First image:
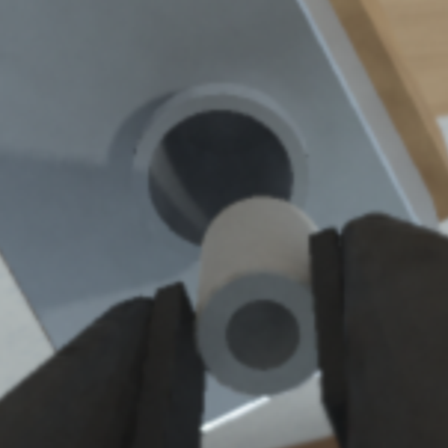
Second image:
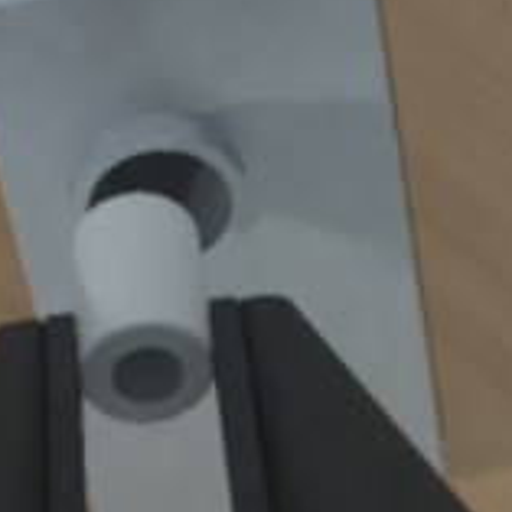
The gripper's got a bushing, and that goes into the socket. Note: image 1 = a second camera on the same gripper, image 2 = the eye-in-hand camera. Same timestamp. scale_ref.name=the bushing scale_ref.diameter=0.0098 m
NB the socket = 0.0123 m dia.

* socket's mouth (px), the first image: (220, 179)
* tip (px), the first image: (262, 256)
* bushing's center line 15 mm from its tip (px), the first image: (262, 334)
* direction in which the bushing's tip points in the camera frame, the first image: [0.00, -0.17, 0.99]
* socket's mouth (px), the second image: (159, 209)
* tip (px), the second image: (136, 243)
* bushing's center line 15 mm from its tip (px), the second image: (147, 374)
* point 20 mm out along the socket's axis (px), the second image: (177, 372)
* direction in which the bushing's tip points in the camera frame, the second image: [-0.11, -0.47, 0.88]
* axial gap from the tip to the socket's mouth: 9.4 mm
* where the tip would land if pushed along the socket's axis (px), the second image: (130, 172)
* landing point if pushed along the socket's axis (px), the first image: (262, 215)

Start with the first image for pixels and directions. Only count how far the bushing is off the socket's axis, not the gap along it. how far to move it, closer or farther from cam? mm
closer, 3.0 mm

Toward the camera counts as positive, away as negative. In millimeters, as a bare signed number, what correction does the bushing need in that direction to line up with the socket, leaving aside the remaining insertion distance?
3.0

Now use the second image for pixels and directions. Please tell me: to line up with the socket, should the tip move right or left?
right
